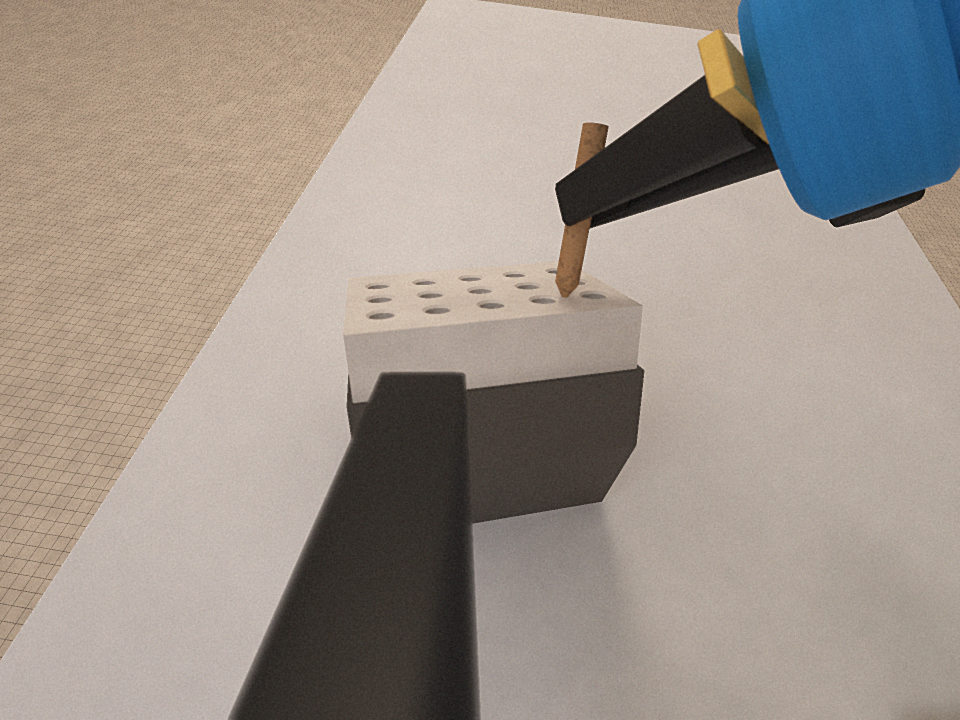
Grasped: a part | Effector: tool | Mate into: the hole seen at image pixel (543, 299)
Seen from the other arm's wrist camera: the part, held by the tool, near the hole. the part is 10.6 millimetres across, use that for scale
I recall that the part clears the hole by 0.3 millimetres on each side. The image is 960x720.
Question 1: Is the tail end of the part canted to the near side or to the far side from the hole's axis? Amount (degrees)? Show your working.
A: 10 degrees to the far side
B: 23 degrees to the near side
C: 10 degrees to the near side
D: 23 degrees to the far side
If it were straight, the part would be seen about 73° from end-on
It's seen about 83° from end-on
Its tail end leans 83 - 73 = 10° to the far side, so its tip points to the near side
Final answer: A

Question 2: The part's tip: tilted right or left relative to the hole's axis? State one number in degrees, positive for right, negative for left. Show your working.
Tip at (564, 297)
50 mm back along its center line: (585, 180)
If it were straight, that would be at (568, 179)
The difference has a component of 17.8 px right
At about 2.45 px/mm, that's 17.8 / 2.45 = 7.3 mm
Its tail end leans asin(7.3 / 50) = 8° that way, so its tip points left
Final answer: -8
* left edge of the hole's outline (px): (531, 299)
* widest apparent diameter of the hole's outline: 25 px
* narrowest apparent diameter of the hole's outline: 7 px
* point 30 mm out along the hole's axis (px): (545, 230)
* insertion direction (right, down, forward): [0.03, 0.92, 0.40]
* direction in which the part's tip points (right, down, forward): [-0.14, 0.95, 0.27]
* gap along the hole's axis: 0.4 mm
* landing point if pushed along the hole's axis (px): (564, 298)
